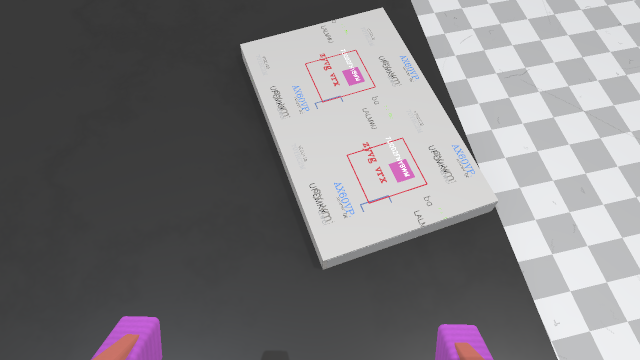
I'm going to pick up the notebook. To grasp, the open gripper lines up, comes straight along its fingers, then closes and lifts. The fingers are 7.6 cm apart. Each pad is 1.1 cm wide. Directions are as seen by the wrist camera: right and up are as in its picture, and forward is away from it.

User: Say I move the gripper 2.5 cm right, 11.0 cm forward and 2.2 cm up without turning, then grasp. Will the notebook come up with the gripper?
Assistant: No
